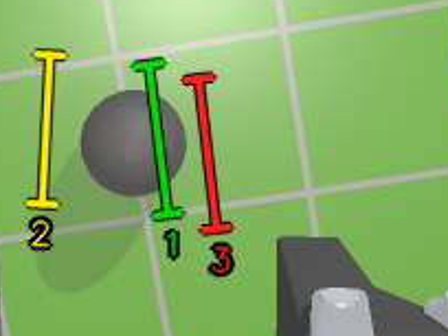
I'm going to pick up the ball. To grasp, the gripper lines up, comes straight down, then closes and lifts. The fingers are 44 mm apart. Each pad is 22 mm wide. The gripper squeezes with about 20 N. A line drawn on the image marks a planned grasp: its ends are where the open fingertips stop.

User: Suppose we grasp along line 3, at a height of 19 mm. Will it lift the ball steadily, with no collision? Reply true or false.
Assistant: false
